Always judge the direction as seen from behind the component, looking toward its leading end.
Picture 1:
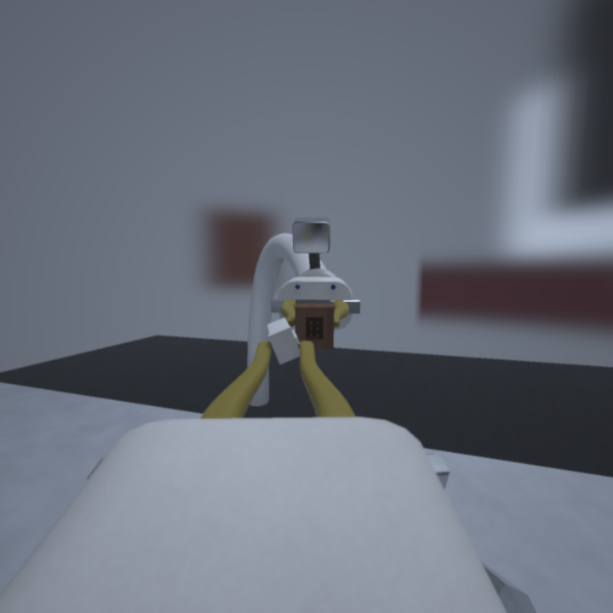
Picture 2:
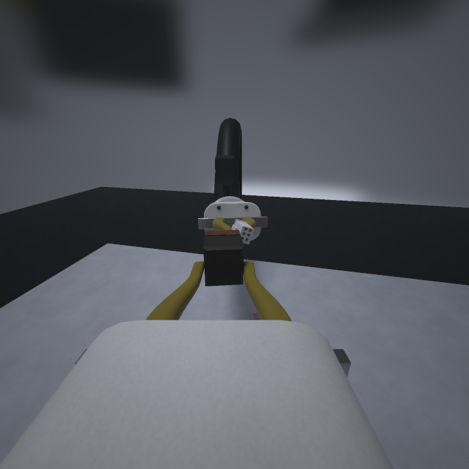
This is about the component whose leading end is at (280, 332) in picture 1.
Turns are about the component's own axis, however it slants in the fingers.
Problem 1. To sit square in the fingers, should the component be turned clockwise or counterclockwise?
Clockwise
